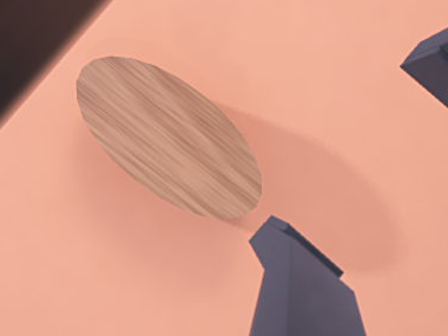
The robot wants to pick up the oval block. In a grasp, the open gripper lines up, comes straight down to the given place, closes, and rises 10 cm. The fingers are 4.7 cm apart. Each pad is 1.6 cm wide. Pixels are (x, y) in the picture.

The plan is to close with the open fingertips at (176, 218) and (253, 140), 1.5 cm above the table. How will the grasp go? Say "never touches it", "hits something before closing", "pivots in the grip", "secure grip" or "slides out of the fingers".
secure grip
